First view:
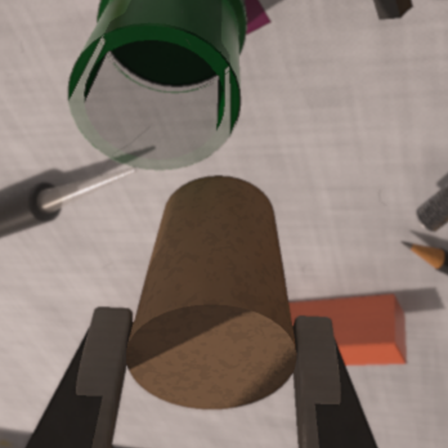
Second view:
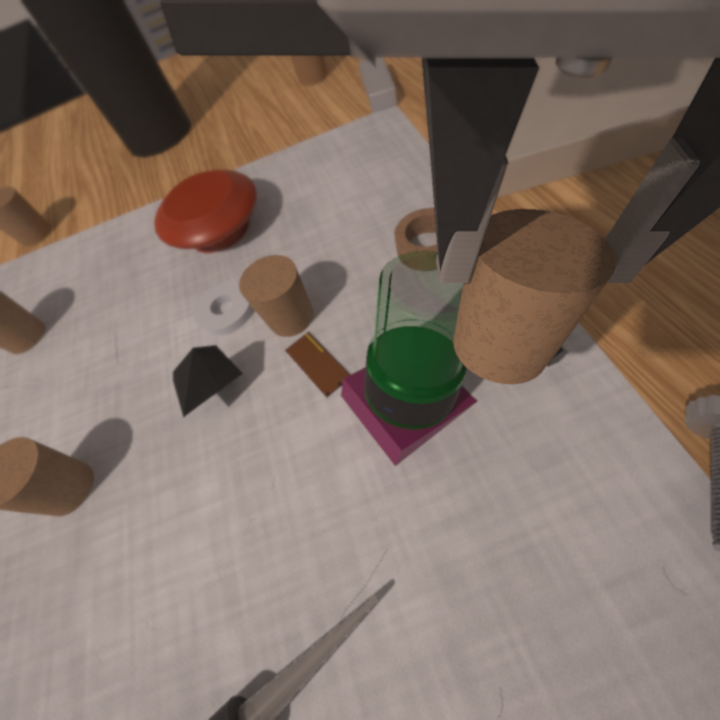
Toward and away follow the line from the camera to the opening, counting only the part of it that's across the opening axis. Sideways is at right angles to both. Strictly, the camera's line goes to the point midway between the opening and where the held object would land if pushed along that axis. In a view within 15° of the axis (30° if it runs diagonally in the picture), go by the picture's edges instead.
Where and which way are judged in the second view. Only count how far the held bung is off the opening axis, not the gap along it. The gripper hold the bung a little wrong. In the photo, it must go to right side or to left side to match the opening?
Left side
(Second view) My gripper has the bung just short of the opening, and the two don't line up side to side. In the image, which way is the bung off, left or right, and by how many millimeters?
Right, 24 mm
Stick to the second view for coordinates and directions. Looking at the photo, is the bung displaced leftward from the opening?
No
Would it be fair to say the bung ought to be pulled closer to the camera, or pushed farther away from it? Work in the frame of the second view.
pushed
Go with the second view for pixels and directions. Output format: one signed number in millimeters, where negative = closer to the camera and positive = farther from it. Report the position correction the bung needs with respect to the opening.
21
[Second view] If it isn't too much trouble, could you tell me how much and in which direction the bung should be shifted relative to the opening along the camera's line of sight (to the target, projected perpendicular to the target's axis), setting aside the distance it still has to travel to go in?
21 mm away from the camera
